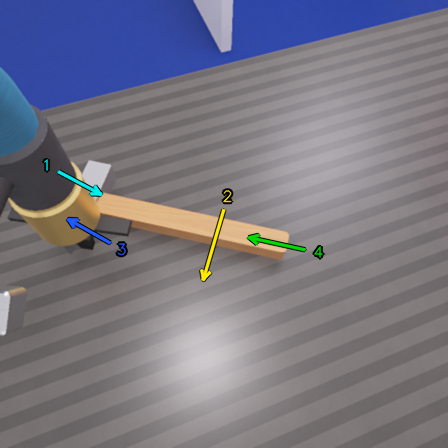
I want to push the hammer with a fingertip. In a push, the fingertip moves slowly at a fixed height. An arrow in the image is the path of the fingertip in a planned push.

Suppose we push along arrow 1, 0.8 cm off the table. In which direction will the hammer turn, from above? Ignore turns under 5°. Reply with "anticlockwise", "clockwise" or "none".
clockwise
